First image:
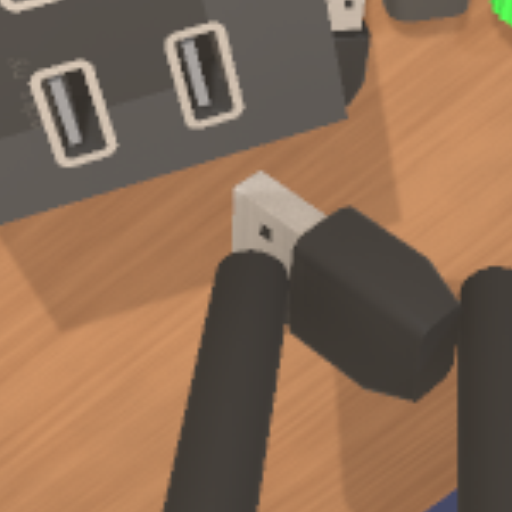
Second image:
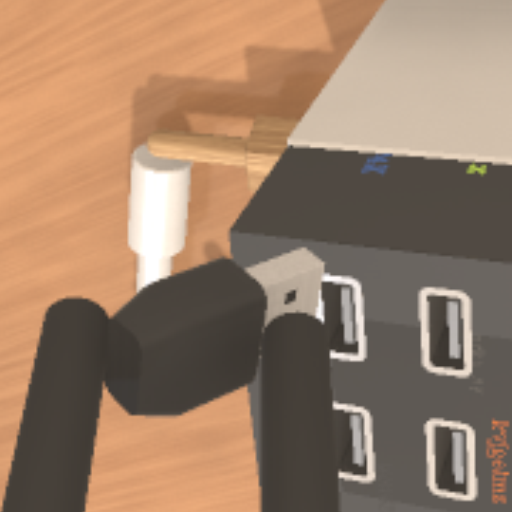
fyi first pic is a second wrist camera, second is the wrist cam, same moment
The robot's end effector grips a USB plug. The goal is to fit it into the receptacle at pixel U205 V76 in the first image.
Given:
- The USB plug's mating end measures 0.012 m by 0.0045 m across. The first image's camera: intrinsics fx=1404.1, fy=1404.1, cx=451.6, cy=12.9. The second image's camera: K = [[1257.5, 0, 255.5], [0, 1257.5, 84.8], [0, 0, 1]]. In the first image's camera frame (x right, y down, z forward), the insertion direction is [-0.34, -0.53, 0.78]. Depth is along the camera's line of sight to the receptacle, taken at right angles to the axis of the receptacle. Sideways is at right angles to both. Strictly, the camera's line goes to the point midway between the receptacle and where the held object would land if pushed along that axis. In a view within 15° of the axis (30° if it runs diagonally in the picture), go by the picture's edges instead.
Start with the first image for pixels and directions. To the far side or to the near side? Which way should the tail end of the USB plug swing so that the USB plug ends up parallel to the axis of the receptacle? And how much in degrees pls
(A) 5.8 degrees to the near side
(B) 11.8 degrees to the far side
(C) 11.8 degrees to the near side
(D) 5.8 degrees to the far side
C
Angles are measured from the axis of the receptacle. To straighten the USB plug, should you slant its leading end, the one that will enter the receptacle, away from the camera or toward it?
away
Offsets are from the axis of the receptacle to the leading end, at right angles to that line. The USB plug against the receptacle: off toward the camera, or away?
away
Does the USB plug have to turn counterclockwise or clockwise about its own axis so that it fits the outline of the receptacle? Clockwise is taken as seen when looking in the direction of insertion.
Counterclockwise
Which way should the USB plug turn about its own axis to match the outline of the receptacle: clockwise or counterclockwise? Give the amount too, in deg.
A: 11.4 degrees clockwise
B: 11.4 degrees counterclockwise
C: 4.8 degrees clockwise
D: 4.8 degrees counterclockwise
B
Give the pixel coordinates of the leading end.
(245, 215)
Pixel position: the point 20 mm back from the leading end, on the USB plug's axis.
(369, 304)
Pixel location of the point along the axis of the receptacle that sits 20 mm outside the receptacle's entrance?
(242, 179)
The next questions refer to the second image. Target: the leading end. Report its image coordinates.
(309, 291)
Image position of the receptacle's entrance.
(339, 318)
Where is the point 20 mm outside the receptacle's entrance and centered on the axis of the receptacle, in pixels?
(296, 405)
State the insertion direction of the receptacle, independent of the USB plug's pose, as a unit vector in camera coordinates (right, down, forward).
[0.35, -0.42, 0.84]
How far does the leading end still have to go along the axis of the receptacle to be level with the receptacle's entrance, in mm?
11.8 mm
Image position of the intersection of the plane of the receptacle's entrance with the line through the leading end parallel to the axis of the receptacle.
(334, 244)
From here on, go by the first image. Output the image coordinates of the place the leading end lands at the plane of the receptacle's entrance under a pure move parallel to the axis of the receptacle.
(223, 155)
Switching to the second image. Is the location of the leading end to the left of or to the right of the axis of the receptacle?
Left
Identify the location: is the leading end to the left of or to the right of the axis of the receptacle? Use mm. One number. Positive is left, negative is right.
5.5
